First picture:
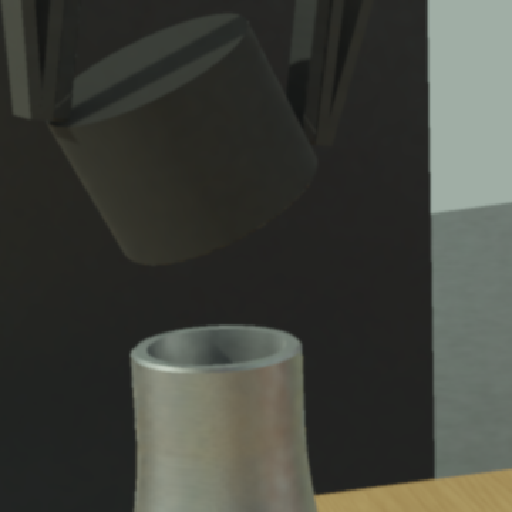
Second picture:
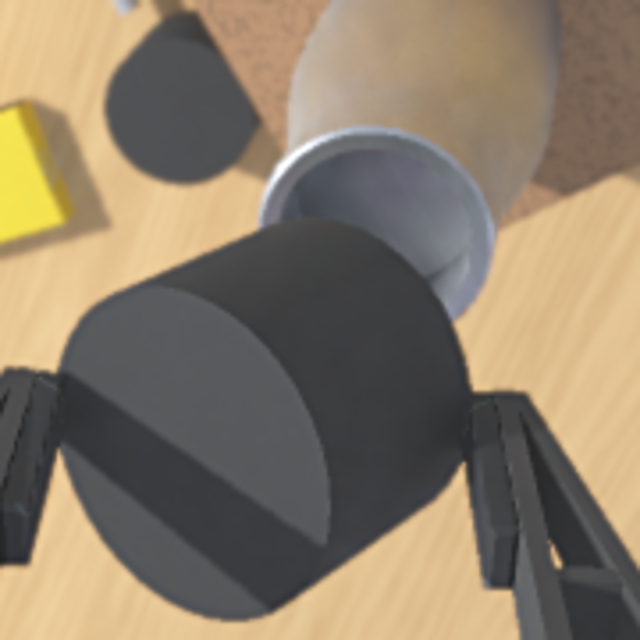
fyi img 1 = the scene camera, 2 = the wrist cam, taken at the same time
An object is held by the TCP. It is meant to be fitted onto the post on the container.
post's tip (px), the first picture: [217, 346]
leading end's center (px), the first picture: [221, 204]
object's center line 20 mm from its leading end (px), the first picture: [150, 75]
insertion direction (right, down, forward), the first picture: [-0.01, 0.96, 0.27]
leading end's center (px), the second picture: [336, 371]
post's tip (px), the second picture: [373, 241]
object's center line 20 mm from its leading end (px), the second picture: [192, 452]
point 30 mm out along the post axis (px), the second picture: [326, 378]
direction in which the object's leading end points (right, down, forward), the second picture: [0.61, -0.27, 0.74]
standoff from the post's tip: 20.7 mm
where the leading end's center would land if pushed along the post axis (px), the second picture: [367, 278]
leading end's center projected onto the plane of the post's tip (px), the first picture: [229, 352]
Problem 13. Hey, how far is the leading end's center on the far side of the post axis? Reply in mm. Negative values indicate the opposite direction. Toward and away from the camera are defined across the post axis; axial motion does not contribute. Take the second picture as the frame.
+4.0
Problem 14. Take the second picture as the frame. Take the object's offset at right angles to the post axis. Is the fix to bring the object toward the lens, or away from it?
Toward the lens, 4.0 mm.
